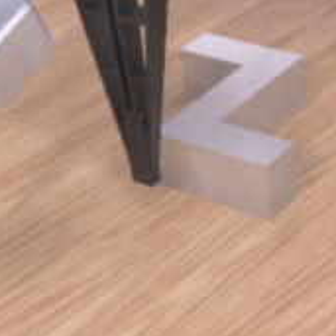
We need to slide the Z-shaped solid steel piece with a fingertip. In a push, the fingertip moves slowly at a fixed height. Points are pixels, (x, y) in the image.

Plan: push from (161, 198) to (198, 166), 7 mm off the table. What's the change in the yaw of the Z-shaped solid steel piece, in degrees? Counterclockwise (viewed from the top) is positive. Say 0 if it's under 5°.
0
